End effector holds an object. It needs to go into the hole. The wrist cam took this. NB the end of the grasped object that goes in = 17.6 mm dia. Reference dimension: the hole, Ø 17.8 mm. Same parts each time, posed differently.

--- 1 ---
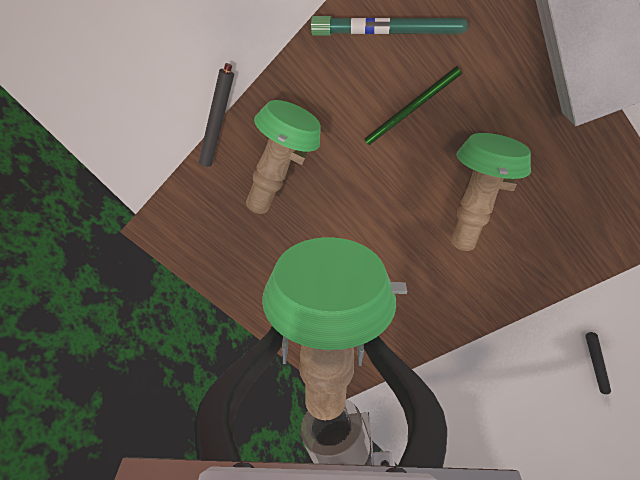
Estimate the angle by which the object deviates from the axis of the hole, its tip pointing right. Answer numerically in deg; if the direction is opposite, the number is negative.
-13

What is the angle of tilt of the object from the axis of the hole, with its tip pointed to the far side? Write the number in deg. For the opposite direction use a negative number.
6

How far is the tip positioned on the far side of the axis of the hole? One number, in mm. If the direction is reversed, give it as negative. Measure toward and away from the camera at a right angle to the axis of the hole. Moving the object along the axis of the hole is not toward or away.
5.2

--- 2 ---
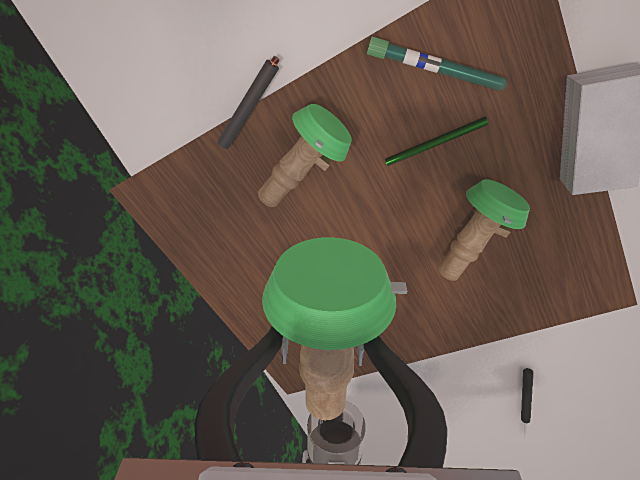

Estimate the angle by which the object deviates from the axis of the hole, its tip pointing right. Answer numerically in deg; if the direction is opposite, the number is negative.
0

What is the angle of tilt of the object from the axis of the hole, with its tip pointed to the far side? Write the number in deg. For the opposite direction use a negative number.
0

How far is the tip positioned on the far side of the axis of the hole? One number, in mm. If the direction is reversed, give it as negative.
-3.1

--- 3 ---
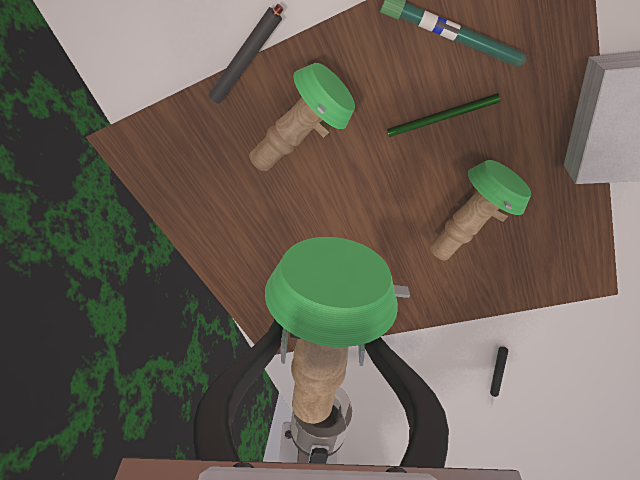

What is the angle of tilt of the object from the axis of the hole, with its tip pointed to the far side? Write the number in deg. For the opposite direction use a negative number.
-8

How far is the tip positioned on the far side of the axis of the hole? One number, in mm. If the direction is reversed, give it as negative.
-6.9

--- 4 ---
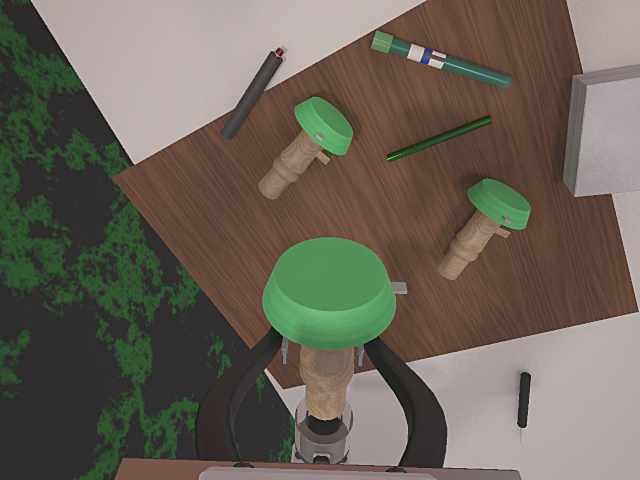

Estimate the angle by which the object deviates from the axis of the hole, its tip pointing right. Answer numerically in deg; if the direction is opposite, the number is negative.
1

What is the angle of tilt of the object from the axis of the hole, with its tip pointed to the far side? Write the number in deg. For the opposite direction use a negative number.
0

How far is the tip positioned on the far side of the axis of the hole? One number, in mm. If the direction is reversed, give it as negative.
-4.8

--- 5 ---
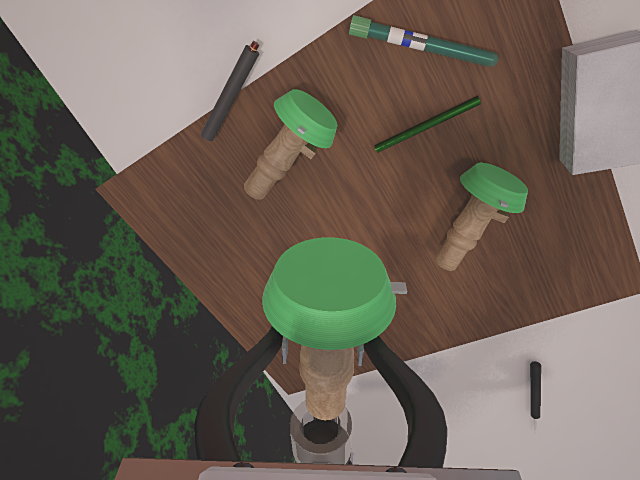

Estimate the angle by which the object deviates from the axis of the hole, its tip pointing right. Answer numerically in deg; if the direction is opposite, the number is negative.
-2

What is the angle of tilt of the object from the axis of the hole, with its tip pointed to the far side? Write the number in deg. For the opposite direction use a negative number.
0

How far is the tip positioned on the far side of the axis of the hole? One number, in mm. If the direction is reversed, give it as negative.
3.7

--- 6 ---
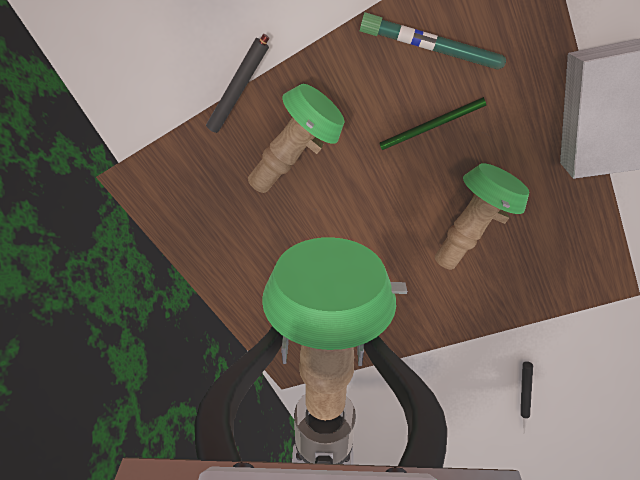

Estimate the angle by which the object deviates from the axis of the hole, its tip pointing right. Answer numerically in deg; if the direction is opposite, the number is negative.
0

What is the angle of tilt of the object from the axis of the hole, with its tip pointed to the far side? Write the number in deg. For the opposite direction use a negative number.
0

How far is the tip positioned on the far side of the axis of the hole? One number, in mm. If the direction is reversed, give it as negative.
0.0

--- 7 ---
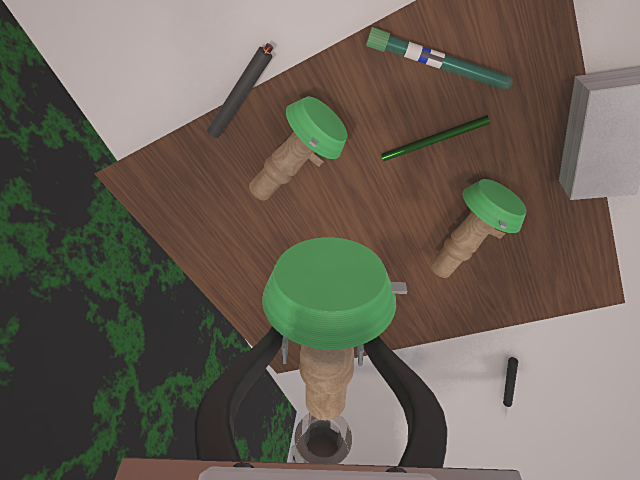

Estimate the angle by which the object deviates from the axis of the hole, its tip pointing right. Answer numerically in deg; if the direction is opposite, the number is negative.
2

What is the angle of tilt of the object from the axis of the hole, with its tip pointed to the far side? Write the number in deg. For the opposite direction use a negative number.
-5

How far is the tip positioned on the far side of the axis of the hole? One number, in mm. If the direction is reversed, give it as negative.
2.1

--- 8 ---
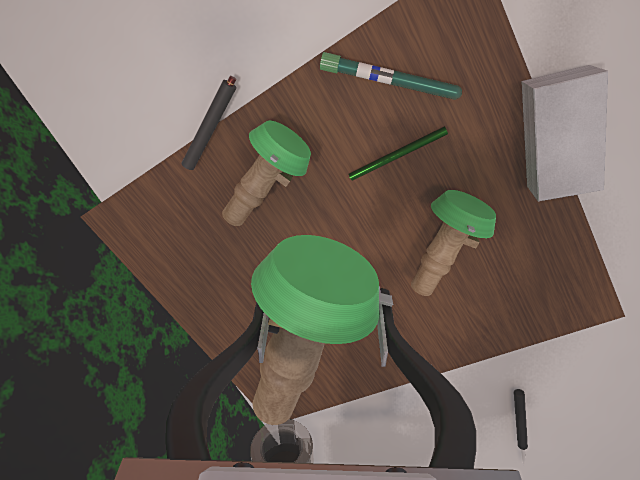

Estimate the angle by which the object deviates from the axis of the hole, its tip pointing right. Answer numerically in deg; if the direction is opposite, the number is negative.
-18

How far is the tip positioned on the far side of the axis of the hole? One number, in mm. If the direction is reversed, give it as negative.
4.4
